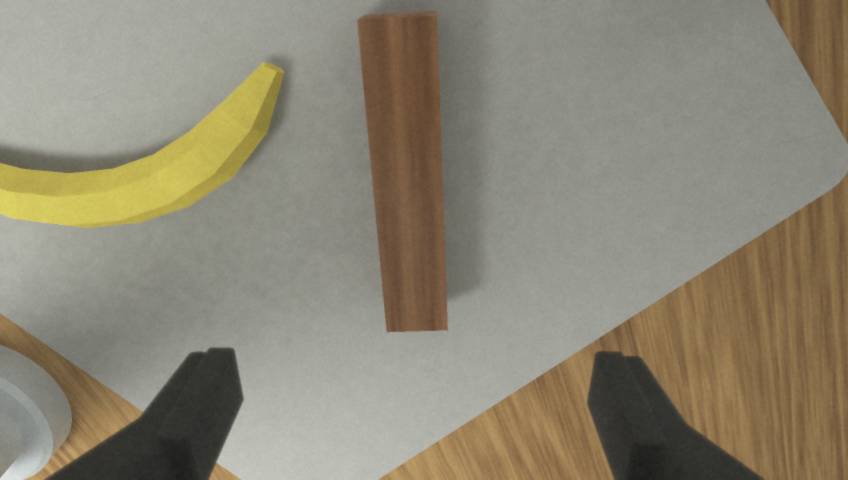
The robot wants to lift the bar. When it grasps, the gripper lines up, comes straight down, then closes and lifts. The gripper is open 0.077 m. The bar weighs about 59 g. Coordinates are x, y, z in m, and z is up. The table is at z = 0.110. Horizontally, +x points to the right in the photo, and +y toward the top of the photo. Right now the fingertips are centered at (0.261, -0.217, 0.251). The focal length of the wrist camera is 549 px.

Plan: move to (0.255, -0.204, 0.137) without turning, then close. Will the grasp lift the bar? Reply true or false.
false

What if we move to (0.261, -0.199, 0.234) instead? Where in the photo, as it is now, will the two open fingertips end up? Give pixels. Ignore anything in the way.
(251, 264) and (581, 266)

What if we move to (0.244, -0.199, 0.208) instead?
(215, 219) and (494, 221)

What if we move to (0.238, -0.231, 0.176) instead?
(245, 265) and (463, 267)

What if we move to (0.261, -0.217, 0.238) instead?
(256, 340) and (576, 343)
